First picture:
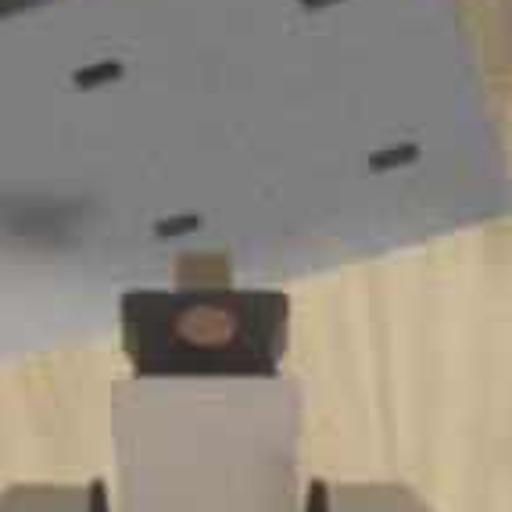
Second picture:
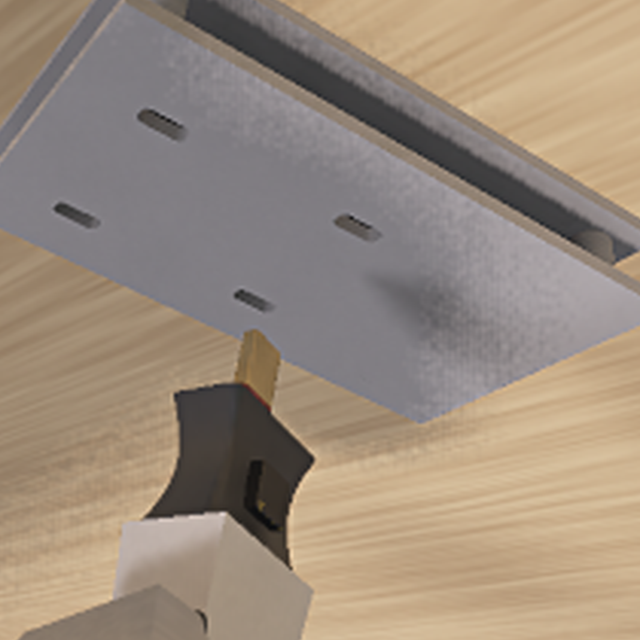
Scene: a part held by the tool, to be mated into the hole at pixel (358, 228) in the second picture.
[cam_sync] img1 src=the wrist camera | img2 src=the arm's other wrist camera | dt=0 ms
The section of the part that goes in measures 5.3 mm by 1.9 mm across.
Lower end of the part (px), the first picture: x=204, y=259
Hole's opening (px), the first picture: x=175, y=226
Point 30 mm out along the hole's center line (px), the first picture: x=145, y=414
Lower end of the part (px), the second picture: x=262, y=343
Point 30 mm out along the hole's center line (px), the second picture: x=339, y=480
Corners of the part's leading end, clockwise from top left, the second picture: x=241, y=331, x=257, y=327, x=283, y=356, x=268, y=359
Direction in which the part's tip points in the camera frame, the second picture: [0.22, -0.74, 0.64]
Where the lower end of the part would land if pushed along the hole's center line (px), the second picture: x=278, y=223
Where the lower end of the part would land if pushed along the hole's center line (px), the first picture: x=214, y=170
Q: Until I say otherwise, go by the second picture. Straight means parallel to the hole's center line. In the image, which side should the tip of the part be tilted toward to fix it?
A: Left
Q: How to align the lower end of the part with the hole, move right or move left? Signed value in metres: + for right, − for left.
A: 0.0088
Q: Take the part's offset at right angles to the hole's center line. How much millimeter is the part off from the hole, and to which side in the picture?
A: 8.8 mm to the left
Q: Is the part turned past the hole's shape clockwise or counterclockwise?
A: clockwise
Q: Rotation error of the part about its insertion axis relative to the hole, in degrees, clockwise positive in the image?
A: +23
